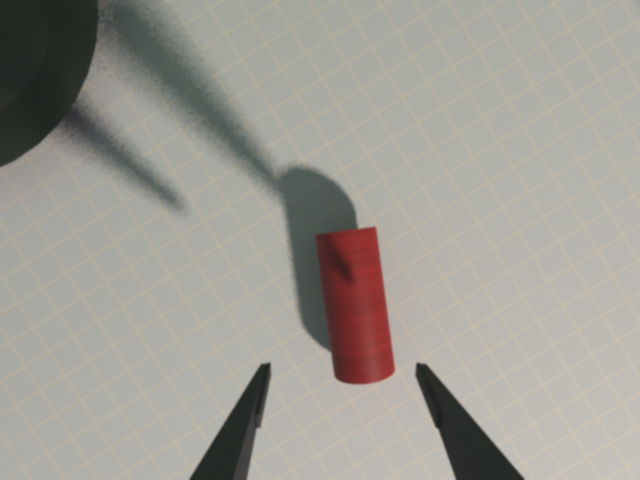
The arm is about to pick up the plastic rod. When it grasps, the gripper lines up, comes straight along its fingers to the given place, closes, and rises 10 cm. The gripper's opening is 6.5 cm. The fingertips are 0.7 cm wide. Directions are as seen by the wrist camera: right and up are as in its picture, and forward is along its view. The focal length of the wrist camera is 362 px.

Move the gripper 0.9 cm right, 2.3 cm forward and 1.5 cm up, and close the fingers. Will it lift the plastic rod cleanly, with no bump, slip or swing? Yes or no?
No

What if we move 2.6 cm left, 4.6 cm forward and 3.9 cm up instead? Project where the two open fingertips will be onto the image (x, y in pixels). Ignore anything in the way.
[236, 273] and [349, 273]

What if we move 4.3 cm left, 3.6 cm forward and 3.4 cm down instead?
[201, 407] and [319, 407]

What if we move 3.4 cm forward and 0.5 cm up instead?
[279, 338] and [398, 338]
